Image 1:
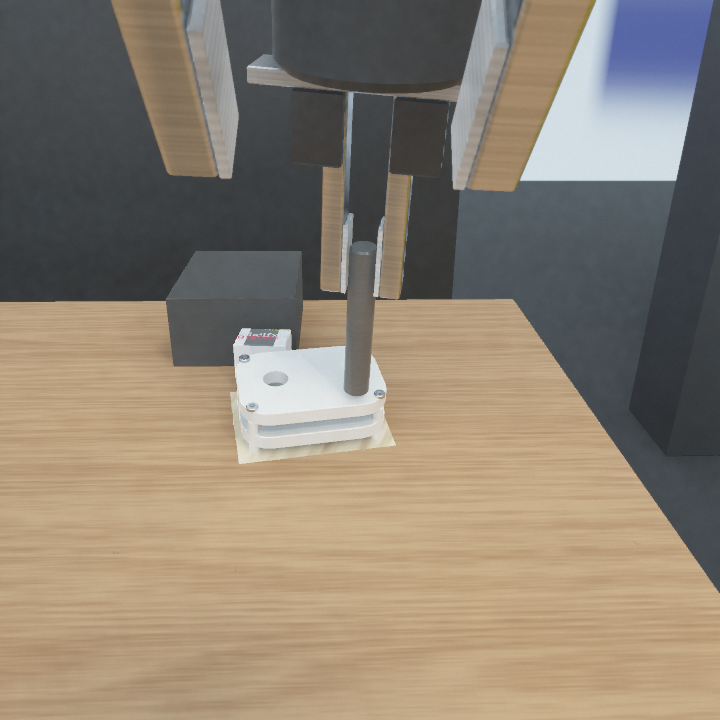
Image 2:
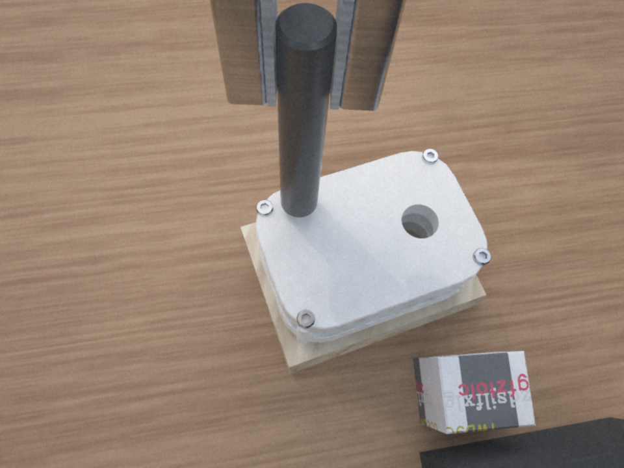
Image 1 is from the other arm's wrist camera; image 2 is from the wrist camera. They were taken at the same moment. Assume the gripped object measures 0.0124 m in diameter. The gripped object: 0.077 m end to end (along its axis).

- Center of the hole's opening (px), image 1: x=275, y=378
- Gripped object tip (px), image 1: x=356, y=389
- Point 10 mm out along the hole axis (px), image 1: x=275, y=362
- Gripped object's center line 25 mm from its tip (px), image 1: x=358, y=347
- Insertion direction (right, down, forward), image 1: [-0.04, 0.82, 0.58]
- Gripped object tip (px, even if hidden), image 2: x=299, y=201
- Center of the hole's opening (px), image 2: x=420, y=221
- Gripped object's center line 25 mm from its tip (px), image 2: x=300, y=162
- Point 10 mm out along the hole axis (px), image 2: x=427, y=208
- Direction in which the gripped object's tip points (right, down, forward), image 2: [-0.04, 0.39, 0.92]
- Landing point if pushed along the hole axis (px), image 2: x=298, y=205
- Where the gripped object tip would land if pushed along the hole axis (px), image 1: x=355, y=394
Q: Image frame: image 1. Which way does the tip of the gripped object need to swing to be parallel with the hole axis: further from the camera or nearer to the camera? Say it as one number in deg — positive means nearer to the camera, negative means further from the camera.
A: 1
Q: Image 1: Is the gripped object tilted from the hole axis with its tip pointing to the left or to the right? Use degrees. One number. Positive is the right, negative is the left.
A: 0
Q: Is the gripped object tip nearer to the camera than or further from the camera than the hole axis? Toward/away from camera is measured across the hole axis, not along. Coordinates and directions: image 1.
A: Nearer
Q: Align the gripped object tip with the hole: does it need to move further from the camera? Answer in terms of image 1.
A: Yes
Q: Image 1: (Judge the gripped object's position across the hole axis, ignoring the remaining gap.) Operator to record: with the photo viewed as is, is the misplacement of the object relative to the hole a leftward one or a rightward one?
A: Rightward
